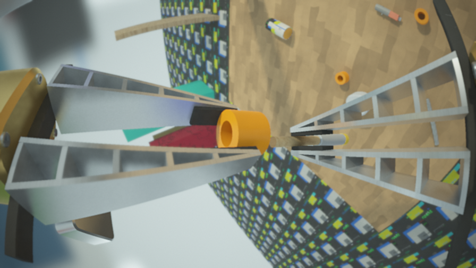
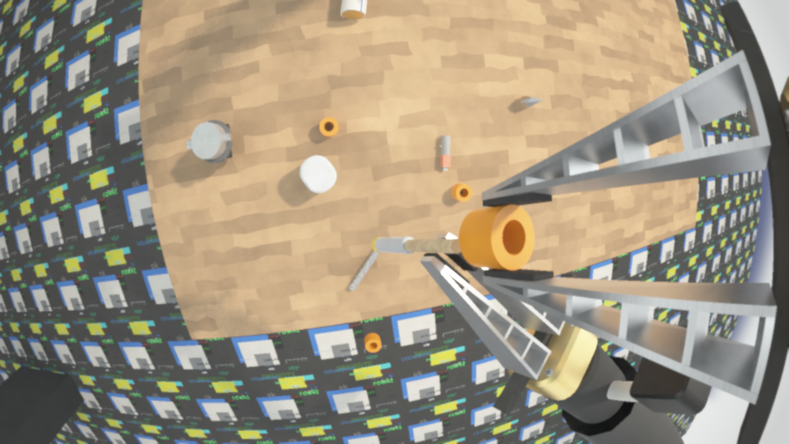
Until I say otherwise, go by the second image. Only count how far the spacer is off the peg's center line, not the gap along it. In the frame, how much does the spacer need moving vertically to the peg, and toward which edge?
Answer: 3.2 mm, toward the bottom edge
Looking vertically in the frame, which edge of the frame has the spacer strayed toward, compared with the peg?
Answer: The top edge
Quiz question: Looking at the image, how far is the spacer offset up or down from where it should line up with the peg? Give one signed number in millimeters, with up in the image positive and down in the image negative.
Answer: +3.2 mm
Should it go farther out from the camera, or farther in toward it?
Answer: Farther in toward the camera, 3.5 mm.
